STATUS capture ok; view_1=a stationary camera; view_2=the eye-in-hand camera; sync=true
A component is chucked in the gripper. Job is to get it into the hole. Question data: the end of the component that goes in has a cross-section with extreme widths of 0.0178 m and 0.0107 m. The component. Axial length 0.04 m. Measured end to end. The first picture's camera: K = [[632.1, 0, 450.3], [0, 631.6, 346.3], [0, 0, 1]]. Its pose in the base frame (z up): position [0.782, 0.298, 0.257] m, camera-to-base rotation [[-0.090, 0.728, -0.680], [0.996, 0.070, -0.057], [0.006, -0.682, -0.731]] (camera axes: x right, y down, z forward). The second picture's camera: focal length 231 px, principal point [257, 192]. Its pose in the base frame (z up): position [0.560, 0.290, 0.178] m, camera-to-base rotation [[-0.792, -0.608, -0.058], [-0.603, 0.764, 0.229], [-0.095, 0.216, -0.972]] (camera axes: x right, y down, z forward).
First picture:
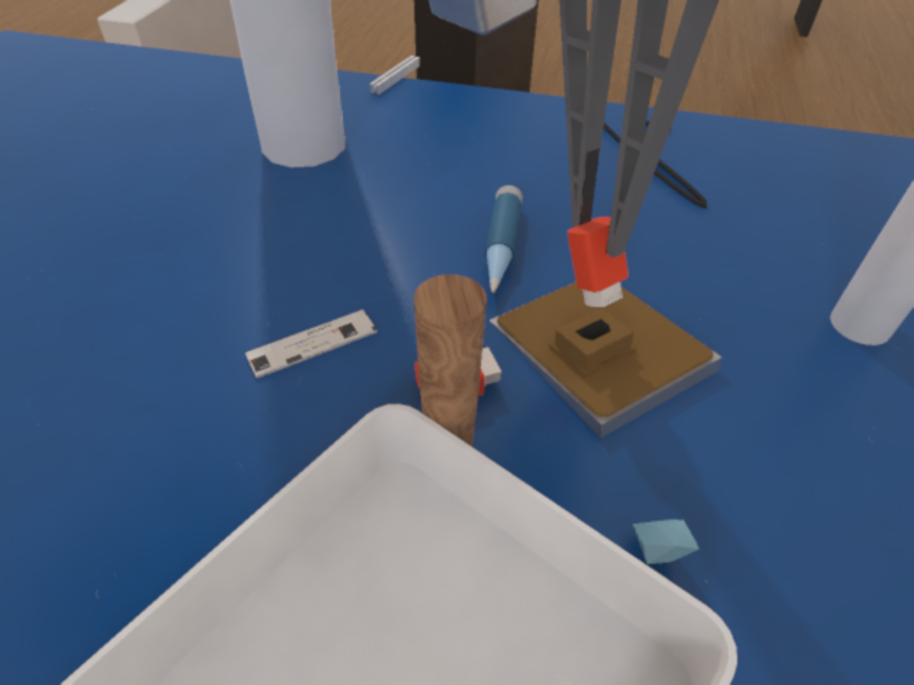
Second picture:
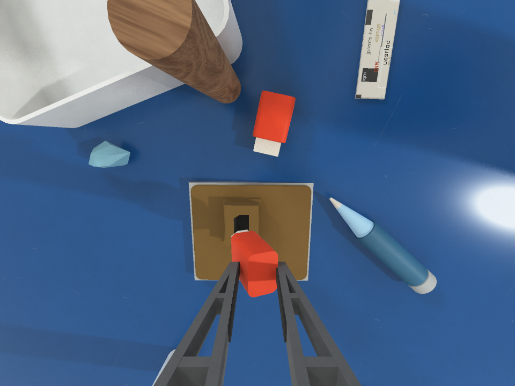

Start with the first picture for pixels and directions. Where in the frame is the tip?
[605, 300]
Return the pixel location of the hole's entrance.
[594, 330]
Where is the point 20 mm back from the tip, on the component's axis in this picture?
[599, 263]
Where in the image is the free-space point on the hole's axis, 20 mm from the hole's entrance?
[599, 300]
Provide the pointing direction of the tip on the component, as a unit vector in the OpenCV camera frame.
[0.25, 0.88, 0.40]
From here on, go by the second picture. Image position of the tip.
[239, 243]
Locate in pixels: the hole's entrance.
[241, 226]
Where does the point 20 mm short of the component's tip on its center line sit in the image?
[249, 256]
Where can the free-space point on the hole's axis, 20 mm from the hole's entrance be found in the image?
[239, 238]
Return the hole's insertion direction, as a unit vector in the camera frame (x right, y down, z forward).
[0.00, -0.22, 0.98]
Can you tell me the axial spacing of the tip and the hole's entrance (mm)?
18
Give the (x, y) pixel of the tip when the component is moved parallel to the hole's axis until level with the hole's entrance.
[241, 232]
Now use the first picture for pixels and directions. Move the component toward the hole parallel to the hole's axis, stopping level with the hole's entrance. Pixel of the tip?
[601, 327]
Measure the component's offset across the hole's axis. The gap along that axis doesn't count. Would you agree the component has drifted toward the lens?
No
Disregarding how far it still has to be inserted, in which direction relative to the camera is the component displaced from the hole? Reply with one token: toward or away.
away
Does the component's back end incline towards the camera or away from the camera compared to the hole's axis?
away
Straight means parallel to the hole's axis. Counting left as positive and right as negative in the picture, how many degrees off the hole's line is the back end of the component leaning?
16°
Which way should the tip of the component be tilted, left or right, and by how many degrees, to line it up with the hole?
Left, 16 degrees
